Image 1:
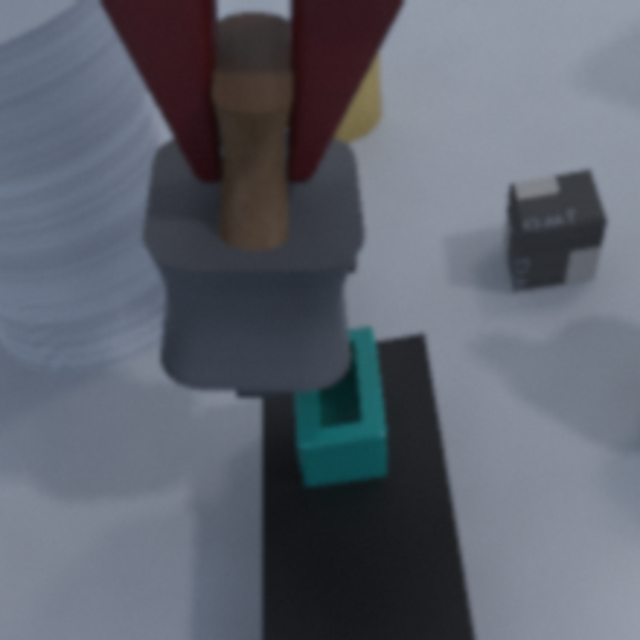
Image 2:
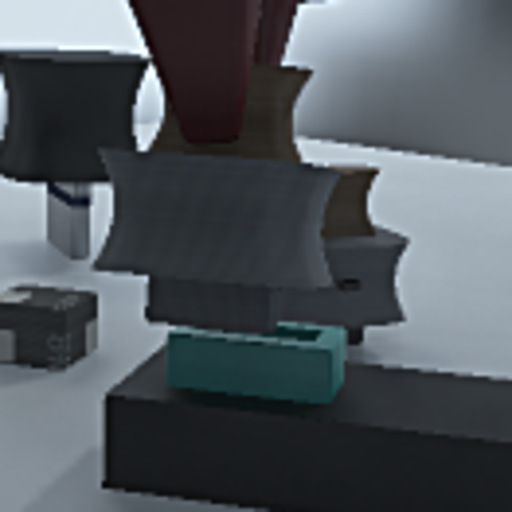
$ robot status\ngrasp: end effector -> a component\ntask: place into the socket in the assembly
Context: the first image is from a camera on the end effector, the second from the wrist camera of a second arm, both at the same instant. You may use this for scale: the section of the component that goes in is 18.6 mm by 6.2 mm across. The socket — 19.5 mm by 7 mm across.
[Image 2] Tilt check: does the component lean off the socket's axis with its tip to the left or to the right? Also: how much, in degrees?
2° left
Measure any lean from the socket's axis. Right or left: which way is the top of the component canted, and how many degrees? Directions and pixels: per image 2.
Right, 2 degrees
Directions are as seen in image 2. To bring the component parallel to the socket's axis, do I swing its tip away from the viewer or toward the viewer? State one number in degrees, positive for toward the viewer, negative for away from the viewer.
-11
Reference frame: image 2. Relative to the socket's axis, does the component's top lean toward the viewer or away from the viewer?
Away
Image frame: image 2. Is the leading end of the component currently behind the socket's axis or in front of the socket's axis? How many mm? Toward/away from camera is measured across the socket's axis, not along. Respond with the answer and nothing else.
11 mm in front
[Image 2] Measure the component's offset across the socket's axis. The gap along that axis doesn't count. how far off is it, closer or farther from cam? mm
closer, 11 mm
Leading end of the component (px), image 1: (255, 361)
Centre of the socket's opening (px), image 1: (336, 382)
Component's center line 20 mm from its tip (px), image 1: (254, 232)
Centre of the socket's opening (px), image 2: (258, 330)
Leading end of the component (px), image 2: (210, 327)
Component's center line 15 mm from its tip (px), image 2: (219, 226)
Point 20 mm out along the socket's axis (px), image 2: (263, 205)
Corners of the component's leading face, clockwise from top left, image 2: (147, 322), (159, 320), (273, 331), (264, 334)
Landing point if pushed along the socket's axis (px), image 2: (210, 348)
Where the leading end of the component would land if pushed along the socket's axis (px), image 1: (259, 378)
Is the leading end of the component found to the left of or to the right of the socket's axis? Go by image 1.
Left
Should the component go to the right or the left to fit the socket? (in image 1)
It should go to the right.
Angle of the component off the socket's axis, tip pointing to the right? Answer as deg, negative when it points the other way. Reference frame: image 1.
-11
